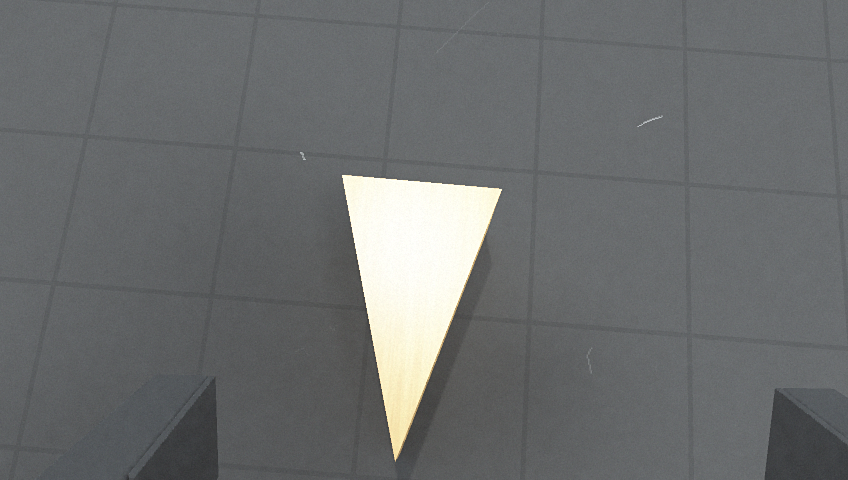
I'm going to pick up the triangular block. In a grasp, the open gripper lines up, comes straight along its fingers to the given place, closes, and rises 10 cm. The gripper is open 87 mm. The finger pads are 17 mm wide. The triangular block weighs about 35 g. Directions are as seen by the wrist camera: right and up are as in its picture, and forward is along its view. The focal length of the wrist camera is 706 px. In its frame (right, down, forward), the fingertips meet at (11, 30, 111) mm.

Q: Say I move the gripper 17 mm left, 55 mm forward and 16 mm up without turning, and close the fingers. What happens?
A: A finger catches its edge, and pushes it aside.

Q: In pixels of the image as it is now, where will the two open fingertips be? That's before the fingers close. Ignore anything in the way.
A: (212, 297) and (581, 305)

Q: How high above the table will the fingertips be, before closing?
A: 47 mm

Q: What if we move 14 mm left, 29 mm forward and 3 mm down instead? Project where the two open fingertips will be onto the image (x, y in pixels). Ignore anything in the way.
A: (190, 401) and (627, 410)
